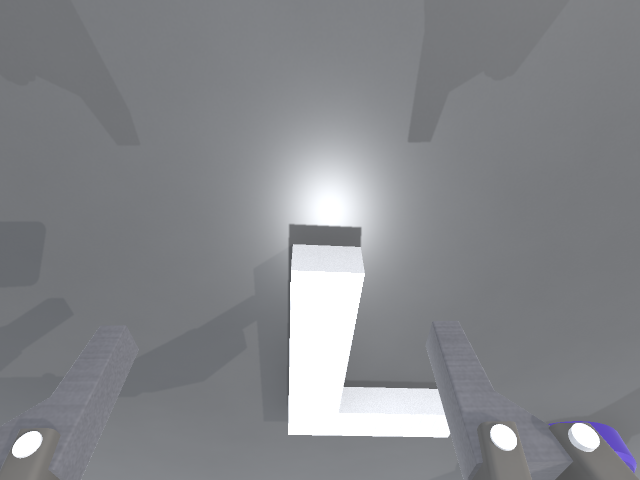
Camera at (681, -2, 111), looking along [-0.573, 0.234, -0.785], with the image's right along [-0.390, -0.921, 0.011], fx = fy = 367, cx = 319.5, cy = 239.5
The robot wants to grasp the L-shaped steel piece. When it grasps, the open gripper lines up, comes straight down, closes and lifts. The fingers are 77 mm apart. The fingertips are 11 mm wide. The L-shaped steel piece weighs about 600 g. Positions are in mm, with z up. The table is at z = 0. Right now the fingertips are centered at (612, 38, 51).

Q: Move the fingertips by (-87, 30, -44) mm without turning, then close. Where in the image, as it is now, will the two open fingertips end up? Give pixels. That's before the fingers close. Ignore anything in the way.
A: (236, 379) and (388, 376)

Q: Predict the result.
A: It's held firmly, and lifts cleanly.

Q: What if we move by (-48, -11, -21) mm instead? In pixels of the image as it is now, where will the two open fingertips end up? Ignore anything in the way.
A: (267, 356) and (473, 353)

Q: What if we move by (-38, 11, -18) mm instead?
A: (198, 365) and (409, 362)

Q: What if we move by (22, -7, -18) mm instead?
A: (125, 227) and (421, 223)
